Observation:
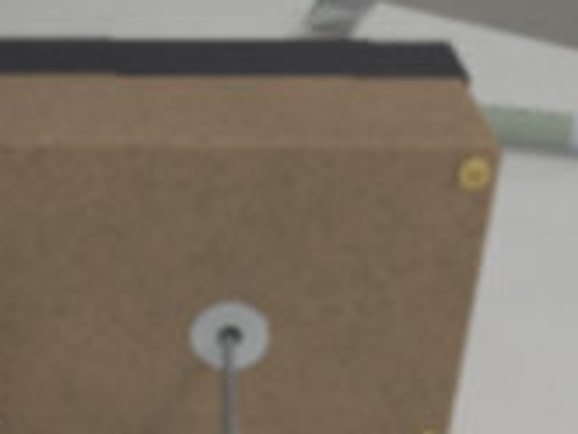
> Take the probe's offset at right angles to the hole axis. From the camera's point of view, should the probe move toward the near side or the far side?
Toward the far side.
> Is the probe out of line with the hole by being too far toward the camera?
Yes
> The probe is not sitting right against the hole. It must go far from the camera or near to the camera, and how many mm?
Far from the camera, by 1.5 mm.
